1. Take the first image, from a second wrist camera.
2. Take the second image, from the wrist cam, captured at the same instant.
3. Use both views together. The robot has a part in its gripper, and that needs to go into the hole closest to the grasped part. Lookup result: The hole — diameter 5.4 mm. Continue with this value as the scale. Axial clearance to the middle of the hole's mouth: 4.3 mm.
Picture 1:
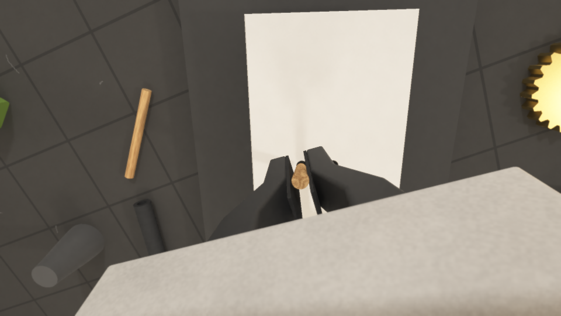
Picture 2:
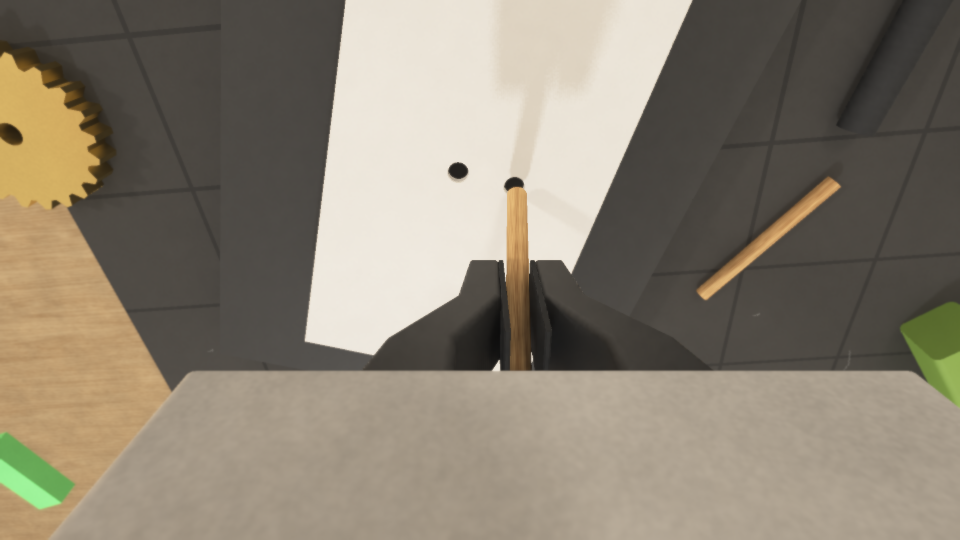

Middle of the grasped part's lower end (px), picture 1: [301, 168]
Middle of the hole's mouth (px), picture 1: [301, 166]
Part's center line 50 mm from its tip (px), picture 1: [300, 178]
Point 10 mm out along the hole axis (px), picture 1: [302, 173]
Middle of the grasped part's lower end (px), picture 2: [516, 194]
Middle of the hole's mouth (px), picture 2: [514, 186]
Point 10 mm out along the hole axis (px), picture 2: [516, 203]
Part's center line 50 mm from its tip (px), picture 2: [518, 364]
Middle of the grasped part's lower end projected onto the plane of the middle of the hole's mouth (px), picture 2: [515, 188]
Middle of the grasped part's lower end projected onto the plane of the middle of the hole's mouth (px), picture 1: [300, 165]

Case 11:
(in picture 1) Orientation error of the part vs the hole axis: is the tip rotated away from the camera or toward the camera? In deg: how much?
Away, 17°

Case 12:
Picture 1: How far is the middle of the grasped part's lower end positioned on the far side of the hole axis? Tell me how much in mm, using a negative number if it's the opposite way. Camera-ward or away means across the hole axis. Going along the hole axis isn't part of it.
-0.2

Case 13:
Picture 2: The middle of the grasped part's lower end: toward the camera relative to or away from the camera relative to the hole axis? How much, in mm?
Away, 0.4 mm
